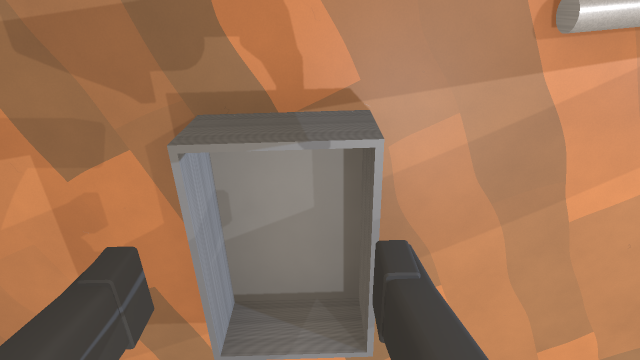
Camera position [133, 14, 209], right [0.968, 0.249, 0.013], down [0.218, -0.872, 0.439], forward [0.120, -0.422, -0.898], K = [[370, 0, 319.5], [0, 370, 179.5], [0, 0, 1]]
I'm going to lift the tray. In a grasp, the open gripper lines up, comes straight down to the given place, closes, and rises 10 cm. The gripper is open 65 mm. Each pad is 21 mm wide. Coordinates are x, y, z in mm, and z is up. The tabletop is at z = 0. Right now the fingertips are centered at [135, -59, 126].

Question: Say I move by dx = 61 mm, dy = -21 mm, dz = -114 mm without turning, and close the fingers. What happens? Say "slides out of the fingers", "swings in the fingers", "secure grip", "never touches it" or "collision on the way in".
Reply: secure grip

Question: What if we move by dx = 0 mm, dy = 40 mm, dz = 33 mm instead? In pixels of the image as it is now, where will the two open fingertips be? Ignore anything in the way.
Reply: [75, 231] and [480, 221]

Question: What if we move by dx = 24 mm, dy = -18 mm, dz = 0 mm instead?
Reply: [223, 338] and [428, 332]
